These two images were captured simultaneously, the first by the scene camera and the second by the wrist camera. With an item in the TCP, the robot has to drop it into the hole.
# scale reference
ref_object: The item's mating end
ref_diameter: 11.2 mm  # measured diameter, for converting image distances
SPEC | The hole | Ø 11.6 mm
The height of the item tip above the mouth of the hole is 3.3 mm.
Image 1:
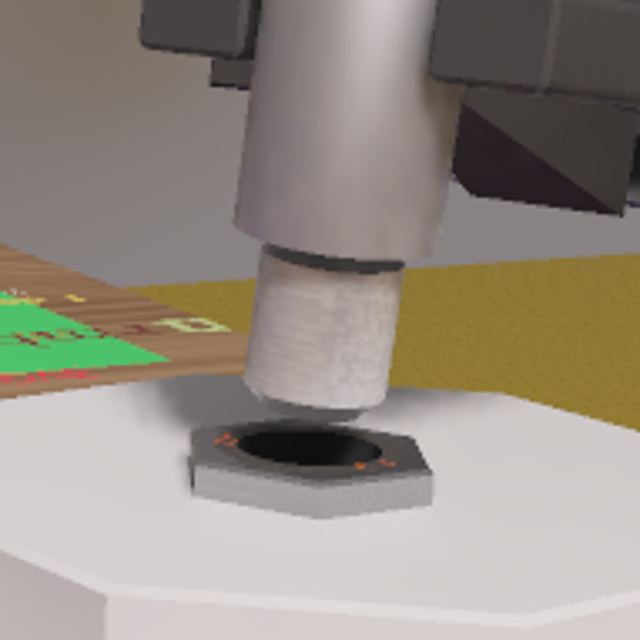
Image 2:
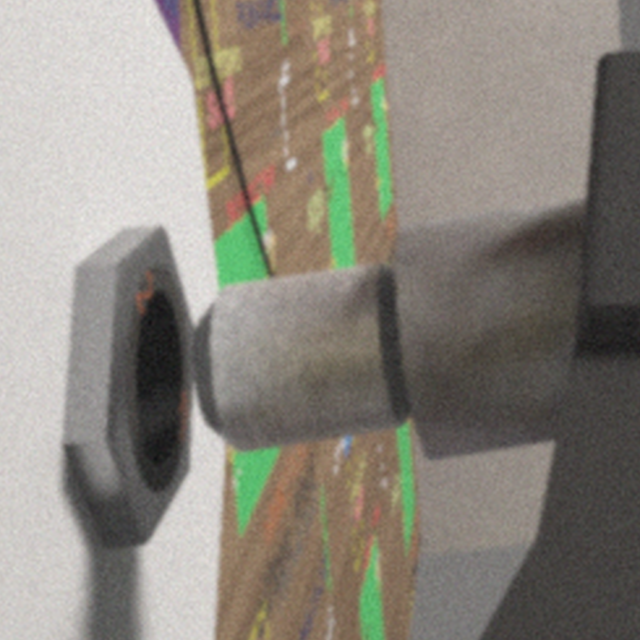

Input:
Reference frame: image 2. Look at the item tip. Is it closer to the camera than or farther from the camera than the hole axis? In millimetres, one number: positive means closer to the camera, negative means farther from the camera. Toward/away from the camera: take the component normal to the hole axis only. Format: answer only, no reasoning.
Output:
-0.1
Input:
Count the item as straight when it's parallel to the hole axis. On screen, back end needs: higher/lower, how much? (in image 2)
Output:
Lower, 4°
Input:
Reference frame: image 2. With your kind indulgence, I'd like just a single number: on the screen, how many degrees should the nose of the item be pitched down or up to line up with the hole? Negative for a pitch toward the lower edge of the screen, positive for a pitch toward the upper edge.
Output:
+4°
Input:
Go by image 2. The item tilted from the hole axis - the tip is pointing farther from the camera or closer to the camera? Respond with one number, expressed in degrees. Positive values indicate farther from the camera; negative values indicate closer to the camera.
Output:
3
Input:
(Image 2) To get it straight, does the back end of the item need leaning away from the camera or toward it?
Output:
Away from the camera
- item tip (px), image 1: (311, 407)
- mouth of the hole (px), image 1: (309, 448)
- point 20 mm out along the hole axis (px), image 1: (325, 197)
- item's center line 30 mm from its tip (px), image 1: (364, 27)
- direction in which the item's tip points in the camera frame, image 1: [-0.10, 0.95, 0.30]
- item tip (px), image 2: (211, 371)
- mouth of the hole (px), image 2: (159, 376)
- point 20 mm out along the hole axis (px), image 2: (459, 349)
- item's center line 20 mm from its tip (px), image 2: (505, 327)
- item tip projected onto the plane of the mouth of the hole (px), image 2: (160, 376)
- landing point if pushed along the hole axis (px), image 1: (308, 448)
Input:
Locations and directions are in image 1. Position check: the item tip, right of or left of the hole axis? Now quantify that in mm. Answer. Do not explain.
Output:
left, 0.1 mm
